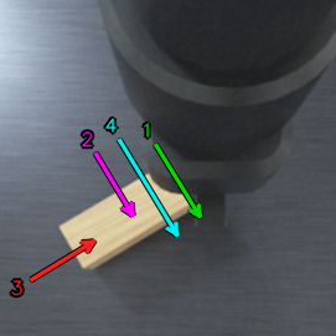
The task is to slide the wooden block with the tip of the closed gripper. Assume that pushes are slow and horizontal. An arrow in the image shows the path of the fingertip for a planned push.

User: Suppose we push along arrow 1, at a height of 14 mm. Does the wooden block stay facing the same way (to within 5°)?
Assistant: No.
